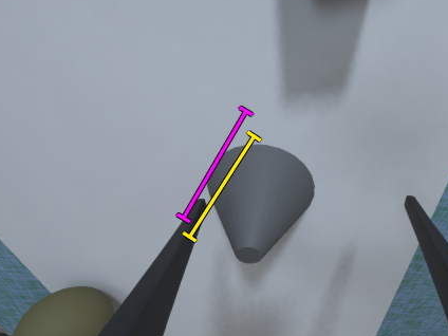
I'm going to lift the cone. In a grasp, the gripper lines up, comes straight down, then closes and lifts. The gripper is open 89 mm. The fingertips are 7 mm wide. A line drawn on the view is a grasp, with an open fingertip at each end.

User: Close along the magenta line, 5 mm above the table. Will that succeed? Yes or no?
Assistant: No
